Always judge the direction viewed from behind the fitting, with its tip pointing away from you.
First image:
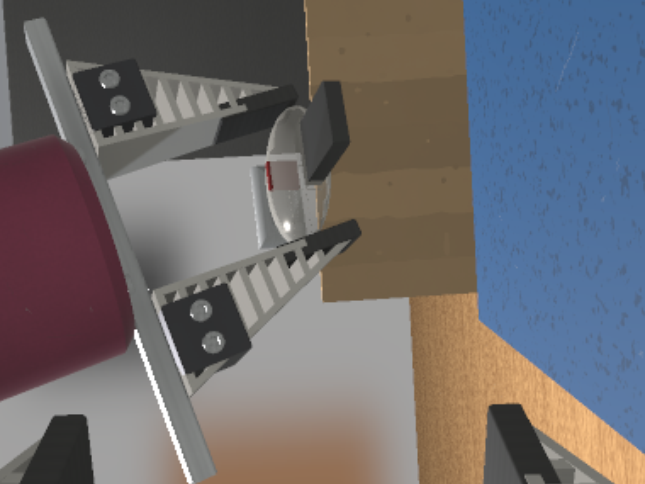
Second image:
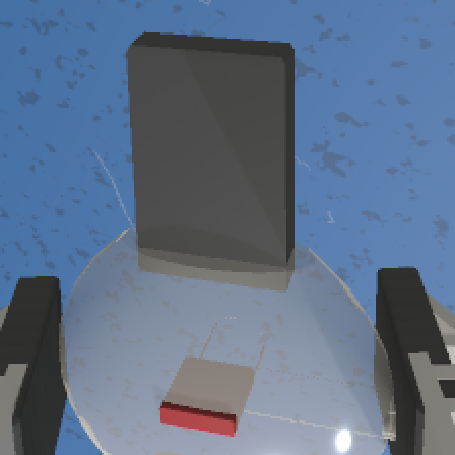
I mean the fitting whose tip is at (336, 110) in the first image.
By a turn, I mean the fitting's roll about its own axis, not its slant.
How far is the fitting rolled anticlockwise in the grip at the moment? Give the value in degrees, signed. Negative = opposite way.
17

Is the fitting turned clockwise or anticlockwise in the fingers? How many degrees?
anticlockwise, 17 degrees
